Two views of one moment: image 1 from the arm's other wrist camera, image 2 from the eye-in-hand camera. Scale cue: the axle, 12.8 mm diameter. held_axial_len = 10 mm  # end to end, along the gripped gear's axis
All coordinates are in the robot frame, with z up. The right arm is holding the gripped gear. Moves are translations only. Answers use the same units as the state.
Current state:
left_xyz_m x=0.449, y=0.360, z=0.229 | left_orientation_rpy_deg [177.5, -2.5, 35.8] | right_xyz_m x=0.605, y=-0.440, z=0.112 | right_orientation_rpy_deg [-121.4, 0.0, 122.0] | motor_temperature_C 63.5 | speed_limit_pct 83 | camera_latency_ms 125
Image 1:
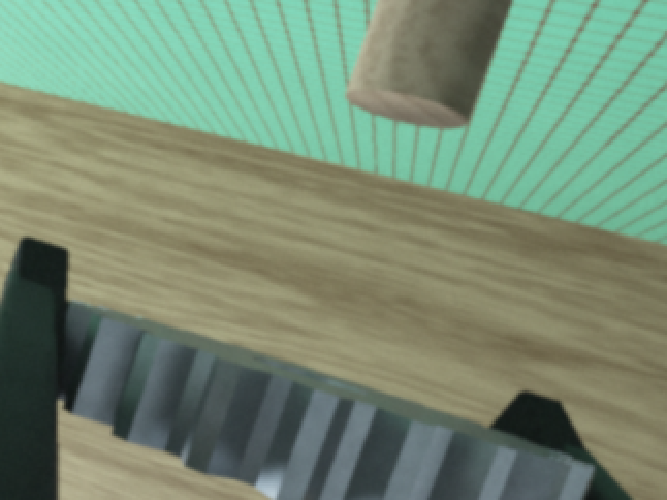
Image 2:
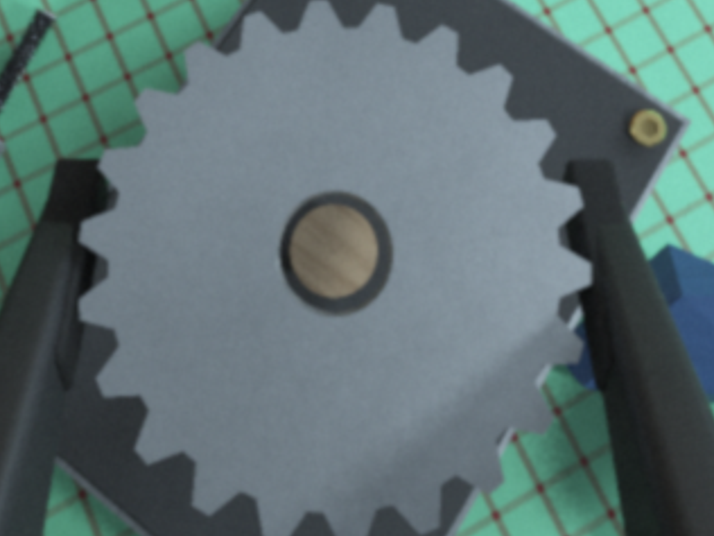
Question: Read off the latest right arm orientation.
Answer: [-121.4, 0.0, 122.0]
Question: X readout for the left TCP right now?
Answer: 0.449
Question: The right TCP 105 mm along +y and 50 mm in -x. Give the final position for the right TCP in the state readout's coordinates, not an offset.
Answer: x=0.555, y=-0.335, z=0.112
